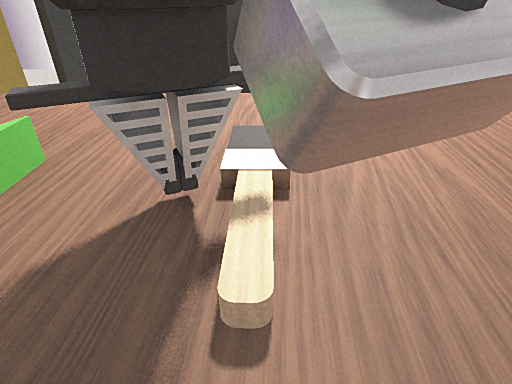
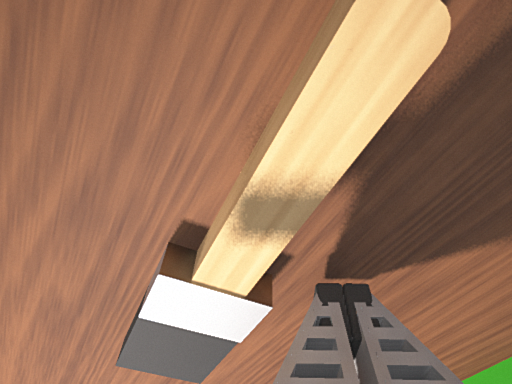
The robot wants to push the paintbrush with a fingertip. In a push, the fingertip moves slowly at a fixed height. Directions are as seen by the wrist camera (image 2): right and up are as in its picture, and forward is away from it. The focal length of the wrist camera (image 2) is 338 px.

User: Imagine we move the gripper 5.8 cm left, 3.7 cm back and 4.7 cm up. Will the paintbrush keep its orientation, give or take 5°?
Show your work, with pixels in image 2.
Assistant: The push goes from (339, 294) to (124, 135).
In image 2, it goes mostly left.
The center of mass is at (217, 278).
The push's line passes above the center of mass.
Pushing left, above the center of mass, turns it counterclockwise.
Answer: No.

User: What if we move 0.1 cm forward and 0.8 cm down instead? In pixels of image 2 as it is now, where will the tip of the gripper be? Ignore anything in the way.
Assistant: (338, 317)
